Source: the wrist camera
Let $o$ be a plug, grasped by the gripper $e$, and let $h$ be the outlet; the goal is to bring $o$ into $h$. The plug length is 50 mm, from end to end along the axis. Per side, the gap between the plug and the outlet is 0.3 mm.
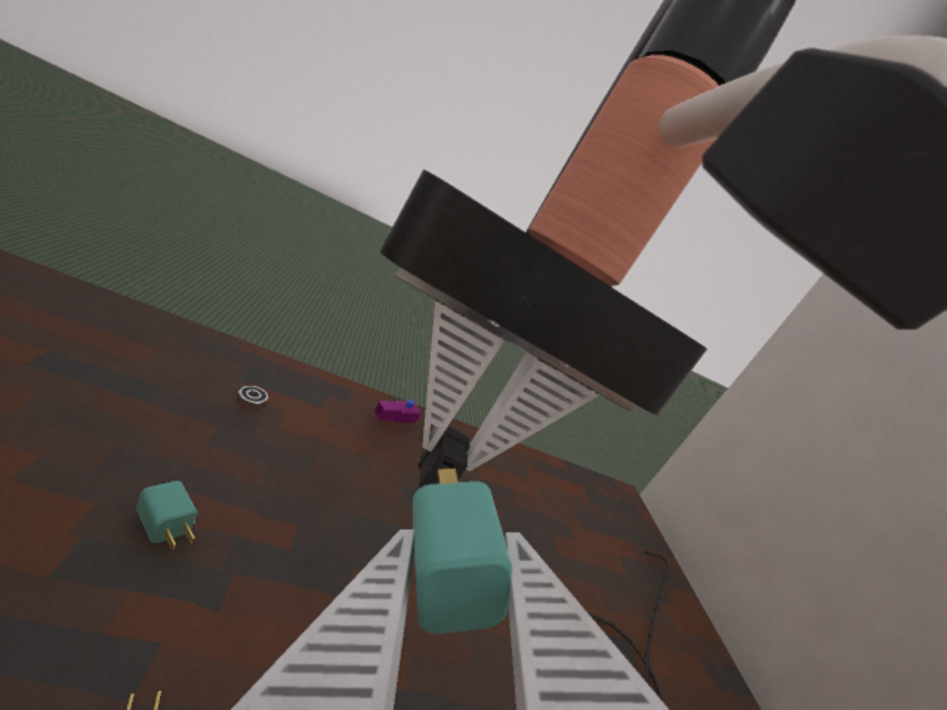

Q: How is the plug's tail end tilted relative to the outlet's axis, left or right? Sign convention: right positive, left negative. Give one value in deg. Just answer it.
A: 8
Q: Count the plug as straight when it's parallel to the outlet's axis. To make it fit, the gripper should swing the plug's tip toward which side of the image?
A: Right
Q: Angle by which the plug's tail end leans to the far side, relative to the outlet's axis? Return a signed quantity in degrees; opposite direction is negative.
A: 5
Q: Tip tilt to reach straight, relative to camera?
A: 5° away from the camera.
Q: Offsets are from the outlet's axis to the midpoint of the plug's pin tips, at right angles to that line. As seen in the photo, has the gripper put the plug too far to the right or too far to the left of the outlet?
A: It has put it too far to the right.
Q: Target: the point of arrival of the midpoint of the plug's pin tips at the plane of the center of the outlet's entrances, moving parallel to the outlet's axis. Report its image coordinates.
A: (447, 448)
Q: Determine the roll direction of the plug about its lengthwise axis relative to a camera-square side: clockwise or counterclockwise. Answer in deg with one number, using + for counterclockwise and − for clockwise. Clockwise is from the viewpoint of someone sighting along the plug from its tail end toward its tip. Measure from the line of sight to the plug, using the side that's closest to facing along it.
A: -9
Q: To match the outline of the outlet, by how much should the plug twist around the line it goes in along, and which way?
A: Clockwise, 30°.
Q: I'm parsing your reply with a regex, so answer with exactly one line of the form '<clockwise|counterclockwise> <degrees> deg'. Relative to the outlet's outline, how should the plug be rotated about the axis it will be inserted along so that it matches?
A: clockwise 30 deg
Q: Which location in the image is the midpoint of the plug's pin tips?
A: (446, 483)
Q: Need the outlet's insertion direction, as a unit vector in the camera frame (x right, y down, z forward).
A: [-0.03, -0.33, 0.94]
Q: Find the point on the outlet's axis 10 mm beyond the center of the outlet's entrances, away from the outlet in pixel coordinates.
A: (442, 490)
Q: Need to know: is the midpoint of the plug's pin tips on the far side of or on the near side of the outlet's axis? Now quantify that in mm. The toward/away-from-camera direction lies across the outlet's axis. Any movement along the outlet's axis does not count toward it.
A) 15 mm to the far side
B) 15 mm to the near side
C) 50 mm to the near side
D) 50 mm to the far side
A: B
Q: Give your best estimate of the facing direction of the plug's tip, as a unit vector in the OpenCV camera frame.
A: [-0.16, -0.40, 0.90]
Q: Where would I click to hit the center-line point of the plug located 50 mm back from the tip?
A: (465, 599)
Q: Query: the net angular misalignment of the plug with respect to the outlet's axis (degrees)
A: 9°
